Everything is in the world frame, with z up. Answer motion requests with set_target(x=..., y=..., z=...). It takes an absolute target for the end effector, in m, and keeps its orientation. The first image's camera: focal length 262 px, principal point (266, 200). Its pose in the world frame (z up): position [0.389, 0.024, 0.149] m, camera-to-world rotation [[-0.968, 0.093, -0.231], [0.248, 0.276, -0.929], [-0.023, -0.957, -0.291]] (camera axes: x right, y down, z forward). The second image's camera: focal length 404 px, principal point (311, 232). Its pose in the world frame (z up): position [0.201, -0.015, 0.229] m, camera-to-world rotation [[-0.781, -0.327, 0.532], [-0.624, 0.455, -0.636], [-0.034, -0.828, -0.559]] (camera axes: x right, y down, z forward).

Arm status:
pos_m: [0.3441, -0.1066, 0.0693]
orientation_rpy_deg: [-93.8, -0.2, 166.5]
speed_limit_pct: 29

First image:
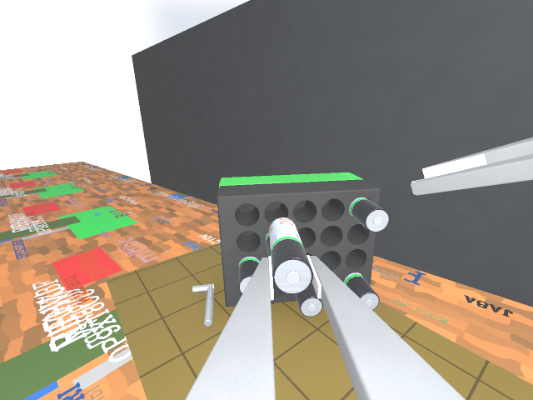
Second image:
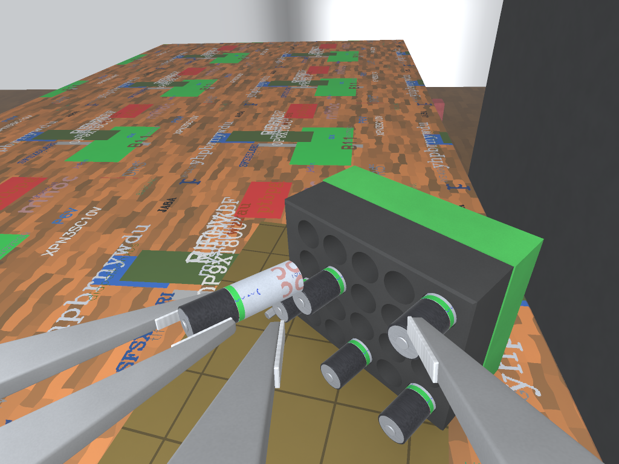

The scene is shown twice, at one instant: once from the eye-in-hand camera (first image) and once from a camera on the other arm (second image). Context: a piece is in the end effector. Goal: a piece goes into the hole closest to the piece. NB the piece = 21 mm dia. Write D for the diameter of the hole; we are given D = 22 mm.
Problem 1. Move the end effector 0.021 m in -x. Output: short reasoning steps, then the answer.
Now at [0.3441, -0.1066, 0.0693]
Move by [-0.0210, 0.0000, 0.0000]
x: 0.3441 - 0.0210 = 0.3231
y: -0.1066 + 0.0000 = -0.1066
z: 0.0693 + 0.0000 = 0.0693
So: set_target(x=0.3231, y=-0.1066, z=0.0693)

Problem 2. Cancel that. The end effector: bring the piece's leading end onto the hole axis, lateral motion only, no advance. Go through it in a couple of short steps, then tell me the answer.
Now at [0.3441, -0.1066, 0.0693]
Move by [0.0001, 0.0000, 0.0012]
x: 0.3441 + 0.0001 = 0.3442
y: -0.1066 + 0.0000 = -0.1066
z: 0.0693 + 0.0012 = 0.0705
So: set_target(x=0.3442, y=-0.1066, z=0.0705)
